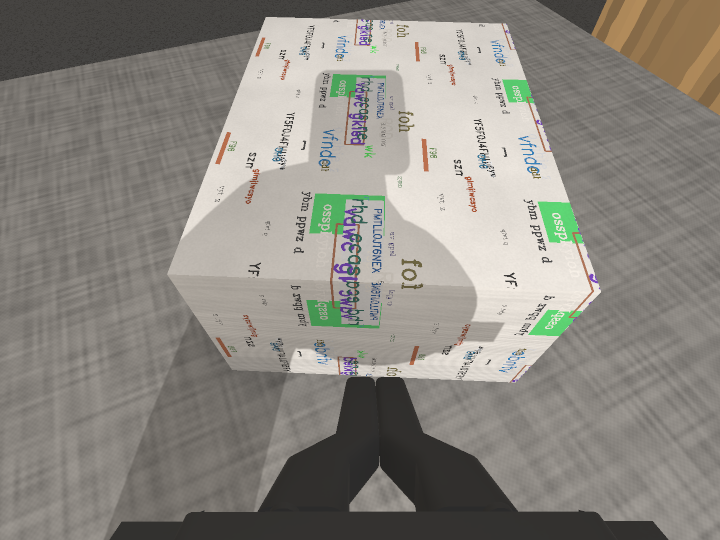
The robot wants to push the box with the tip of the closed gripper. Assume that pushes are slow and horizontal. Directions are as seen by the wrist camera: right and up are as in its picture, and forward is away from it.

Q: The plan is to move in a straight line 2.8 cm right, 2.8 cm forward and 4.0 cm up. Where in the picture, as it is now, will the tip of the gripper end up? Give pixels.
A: (448, 263)

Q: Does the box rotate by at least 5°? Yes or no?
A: Yes

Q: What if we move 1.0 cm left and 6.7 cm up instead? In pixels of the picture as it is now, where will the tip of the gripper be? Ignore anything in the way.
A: (341, 174)

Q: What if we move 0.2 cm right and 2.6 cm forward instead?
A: (378, 372)

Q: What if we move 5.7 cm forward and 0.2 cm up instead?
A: (370, 350)

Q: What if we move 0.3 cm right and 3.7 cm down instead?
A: (386, 515)
